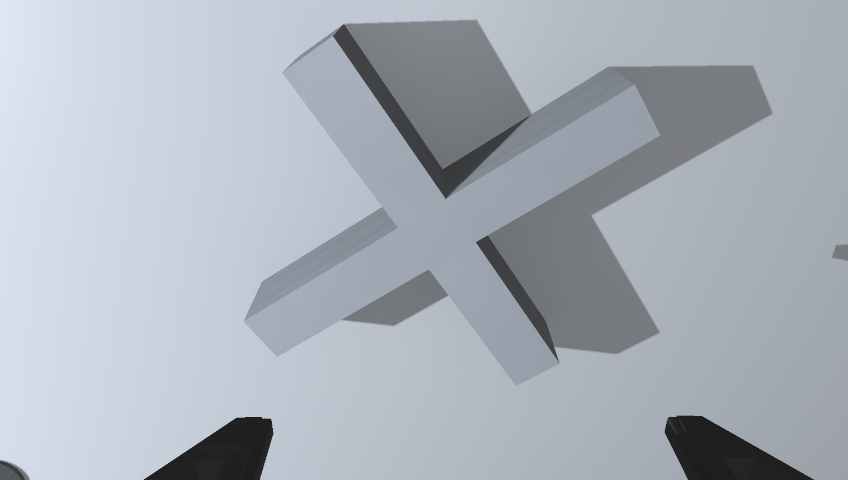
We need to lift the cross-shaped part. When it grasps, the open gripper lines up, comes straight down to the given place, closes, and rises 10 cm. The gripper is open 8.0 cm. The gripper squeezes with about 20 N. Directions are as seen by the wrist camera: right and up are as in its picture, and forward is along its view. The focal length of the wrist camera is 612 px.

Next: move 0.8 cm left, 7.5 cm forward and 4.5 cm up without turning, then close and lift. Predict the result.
It's held firmly, and lifts cleanly.

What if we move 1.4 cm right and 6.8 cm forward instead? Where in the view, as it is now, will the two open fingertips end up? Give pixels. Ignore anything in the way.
[371, 359] and [626, 359]
